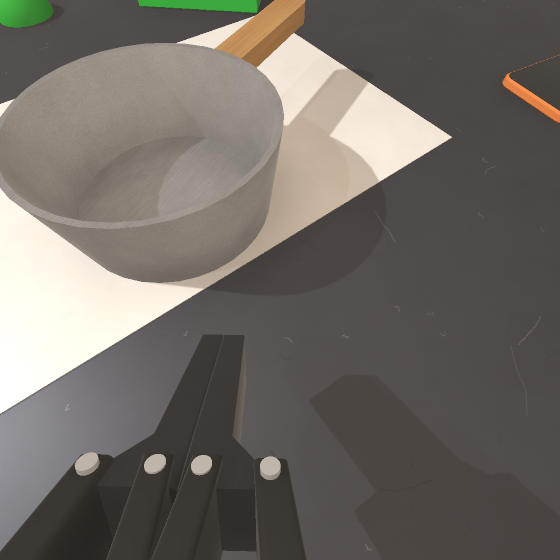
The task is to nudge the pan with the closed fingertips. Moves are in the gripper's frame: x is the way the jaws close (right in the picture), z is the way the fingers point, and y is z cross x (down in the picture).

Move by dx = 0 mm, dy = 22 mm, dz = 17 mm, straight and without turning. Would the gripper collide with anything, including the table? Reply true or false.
false

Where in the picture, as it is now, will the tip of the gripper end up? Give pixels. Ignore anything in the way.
[233, 375]
